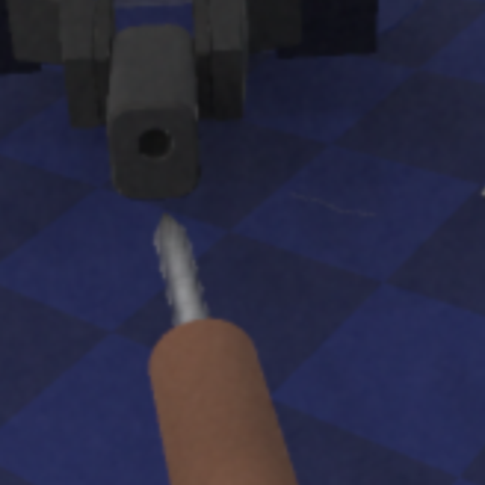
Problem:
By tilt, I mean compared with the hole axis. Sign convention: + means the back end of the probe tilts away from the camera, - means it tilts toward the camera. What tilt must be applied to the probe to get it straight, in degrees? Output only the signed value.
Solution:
+4.7
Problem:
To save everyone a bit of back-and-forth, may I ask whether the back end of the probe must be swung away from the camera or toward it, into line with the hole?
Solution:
Away
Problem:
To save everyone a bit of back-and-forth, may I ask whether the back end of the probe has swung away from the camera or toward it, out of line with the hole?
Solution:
Toward
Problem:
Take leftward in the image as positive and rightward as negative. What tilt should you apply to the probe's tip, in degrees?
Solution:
-6.7°
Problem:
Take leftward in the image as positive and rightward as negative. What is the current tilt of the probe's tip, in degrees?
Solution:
6.7°
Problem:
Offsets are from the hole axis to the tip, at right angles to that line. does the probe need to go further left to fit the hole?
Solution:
yes
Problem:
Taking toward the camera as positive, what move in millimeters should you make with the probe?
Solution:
3 mm
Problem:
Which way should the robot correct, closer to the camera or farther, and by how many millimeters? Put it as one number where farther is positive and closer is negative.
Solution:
-3 mm
